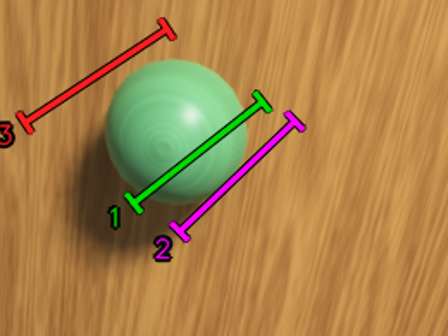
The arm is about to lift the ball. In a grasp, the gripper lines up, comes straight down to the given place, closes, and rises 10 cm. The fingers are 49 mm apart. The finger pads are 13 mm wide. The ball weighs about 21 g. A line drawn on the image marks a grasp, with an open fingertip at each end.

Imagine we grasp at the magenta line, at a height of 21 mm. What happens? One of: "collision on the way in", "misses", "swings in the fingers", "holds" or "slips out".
slips out
